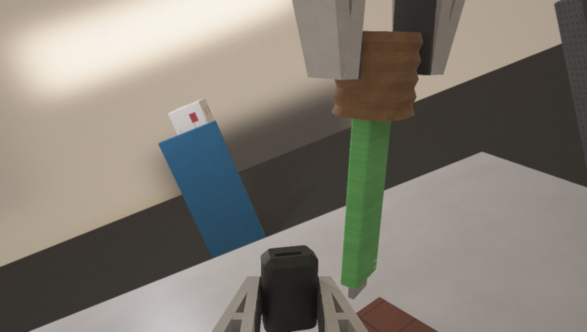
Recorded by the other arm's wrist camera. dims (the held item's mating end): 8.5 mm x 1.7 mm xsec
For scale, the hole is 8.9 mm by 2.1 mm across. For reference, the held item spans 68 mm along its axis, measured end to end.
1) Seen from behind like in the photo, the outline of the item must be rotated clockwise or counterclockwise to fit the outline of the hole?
clockwise
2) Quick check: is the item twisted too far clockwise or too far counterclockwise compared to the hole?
counterclockwise
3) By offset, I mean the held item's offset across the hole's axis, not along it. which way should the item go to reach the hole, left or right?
left
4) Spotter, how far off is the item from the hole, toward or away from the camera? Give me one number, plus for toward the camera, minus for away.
+20.1 mm
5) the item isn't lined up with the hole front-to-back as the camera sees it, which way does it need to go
back, away from the camera
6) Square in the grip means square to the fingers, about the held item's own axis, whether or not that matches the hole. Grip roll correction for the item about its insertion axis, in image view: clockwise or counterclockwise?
clockwise
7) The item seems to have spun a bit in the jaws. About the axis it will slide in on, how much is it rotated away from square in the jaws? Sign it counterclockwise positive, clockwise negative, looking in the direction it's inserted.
25°
